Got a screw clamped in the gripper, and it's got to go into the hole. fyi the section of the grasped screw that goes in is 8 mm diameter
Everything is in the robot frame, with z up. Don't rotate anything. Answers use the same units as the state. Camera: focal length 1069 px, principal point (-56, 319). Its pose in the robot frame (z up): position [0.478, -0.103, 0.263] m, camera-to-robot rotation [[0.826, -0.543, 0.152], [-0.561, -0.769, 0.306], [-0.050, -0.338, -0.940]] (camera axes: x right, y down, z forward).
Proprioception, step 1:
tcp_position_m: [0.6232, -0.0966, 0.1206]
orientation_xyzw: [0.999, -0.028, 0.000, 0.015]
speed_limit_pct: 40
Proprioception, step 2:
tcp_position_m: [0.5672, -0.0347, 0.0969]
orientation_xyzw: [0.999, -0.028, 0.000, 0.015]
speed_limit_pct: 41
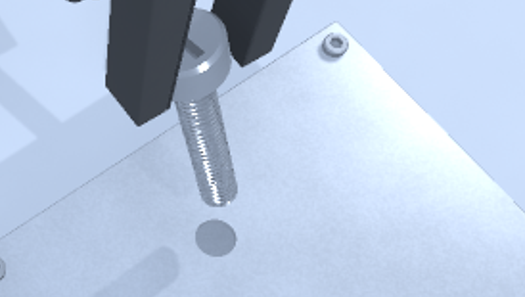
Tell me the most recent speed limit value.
41%
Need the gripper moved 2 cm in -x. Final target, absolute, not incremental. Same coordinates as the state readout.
[0.5472, -0.0347, 0.0969]
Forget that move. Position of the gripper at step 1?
[0.6232, -0.0966, 0.1206]
